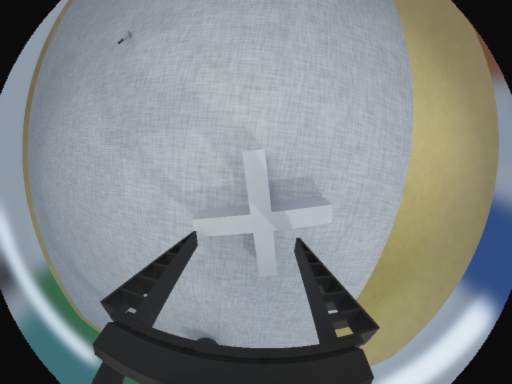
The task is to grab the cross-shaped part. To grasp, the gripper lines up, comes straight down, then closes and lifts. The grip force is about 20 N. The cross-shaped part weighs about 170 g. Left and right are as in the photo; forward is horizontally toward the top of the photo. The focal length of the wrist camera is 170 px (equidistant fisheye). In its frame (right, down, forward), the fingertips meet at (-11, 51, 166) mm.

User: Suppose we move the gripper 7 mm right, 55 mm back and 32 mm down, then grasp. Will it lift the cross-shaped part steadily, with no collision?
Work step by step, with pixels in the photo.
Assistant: Open fingertips: (216, 262) and (291, 265)
Their height above the table: 11 mm
Way in: clear.
The fingers overlap it by 22 mm from their tips.
Width at the pads: 21 mm
Once gripped, the pads press on it head-on.
Weight: about 170 g
Center of mass: (261, 216), 71 mm horizontally from the middle of where it's gripped
The pads can hold that.
Answer: Yes
